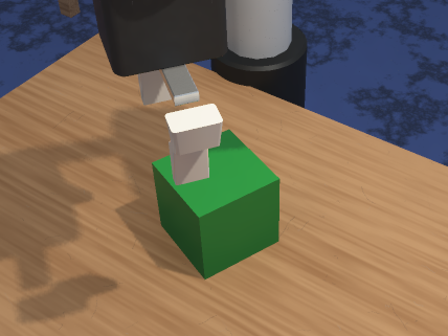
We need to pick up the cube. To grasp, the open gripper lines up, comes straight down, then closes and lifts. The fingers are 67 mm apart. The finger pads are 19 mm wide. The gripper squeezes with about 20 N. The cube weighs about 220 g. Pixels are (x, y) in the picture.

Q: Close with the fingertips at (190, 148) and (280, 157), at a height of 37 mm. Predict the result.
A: It slips out as the fingers close.
